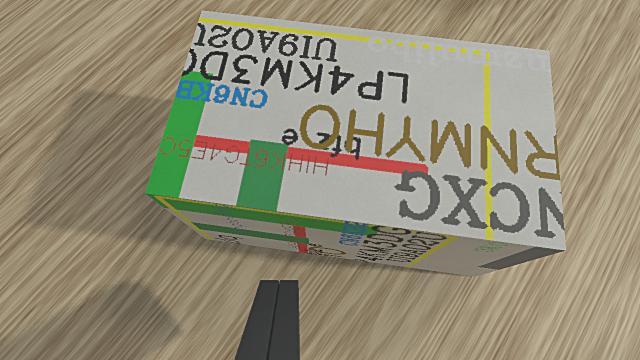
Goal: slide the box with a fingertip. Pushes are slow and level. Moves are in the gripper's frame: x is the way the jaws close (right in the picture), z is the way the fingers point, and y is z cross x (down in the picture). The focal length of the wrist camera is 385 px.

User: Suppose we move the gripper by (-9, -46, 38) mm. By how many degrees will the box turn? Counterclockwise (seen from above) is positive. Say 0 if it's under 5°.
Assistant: -34
